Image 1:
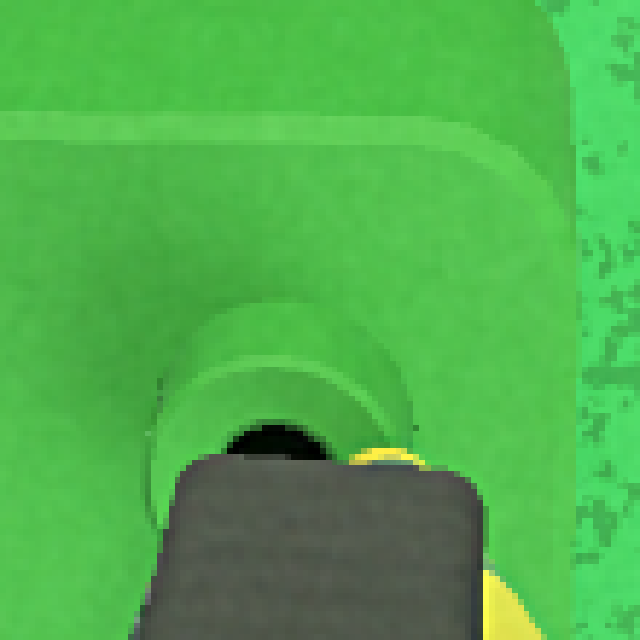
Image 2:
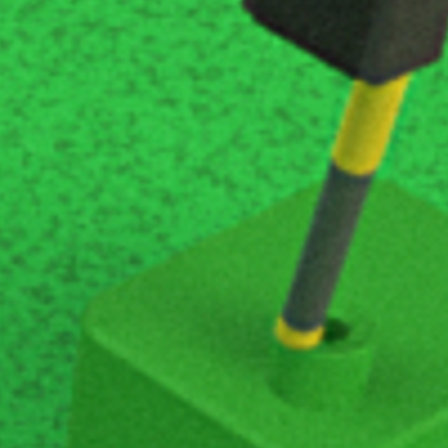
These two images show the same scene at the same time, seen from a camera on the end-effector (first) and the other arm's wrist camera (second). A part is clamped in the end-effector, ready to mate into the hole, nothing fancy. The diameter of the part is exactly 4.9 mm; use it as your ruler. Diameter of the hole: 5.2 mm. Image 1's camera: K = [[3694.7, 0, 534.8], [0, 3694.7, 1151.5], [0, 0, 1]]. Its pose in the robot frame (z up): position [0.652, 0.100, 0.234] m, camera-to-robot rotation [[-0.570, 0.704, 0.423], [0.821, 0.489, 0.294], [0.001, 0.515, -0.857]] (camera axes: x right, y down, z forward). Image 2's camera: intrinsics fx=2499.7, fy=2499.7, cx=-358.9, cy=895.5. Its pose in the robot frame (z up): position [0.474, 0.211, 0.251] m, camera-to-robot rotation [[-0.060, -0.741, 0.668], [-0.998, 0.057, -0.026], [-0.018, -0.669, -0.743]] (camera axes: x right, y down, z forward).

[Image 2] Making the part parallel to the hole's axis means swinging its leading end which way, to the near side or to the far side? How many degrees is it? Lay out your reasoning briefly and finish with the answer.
If it were straight, the part would be seen about 56° from end-on
It's seen about 43° from end-on
Its tail end leans 56 - 43 = 13° to the near side, so its leading end points to the far side
=> near side, 13°
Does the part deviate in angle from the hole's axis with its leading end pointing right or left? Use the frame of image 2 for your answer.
left
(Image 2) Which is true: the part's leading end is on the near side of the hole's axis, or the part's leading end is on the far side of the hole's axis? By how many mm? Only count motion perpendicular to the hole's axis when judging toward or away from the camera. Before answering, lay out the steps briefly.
Image 2: leading end at (296, 335), hole at (327, 325)
Image 1: leading end at (383, 502), hole at (275, 487)
Let g be the gap along the axis, d the offset away from image 2's camera, and s the offset to the right in image 2
s ≈ -3.0 mm
In image 2 it looks -1.5 mm out along the axis: 0.83 g + 0.56 d = -1.5
In image 1 it looks 4.6 mm across the axis (right is positive): -0.7 d - 0.72 s = 4.6
Solving: g = 0.5 mm, d = -3.5 mm
=> near side, 3.5 mm
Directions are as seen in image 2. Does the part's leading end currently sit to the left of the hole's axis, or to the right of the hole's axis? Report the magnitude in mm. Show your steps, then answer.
Leading end at (296, 335), hole at (327, 325)
Gap along the axis ≈ 0.6 mm
Pushed straight in, it lands at (295, 339)
Its miss has a component of 27.7 px left
Scale that way ≈ 9.15 px/mm
Offset = 27.7 / 9.15 = 3.0 mm
=> left, 3.0 mm
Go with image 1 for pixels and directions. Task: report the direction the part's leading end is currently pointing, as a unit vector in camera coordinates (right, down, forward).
[-0.14, -0.34, 0.93]
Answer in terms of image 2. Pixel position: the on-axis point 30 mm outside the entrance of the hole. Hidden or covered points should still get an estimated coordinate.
(381, 82)
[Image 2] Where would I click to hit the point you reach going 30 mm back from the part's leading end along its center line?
(363, 135)
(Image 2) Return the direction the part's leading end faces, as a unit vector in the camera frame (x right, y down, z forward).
[0.01, 0.48, 0.88]
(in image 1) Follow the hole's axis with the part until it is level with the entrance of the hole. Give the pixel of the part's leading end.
(383, 497)
